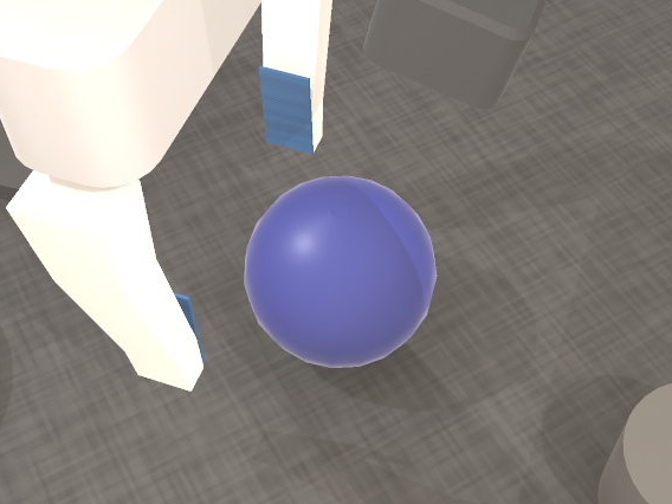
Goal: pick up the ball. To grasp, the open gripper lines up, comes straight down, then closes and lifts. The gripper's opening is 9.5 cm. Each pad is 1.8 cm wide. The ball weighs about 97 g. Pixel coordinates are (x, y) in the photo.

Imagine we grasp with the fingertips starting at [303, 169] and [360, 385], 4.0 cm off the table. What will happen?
It's held firmly, and lifts cleanly.
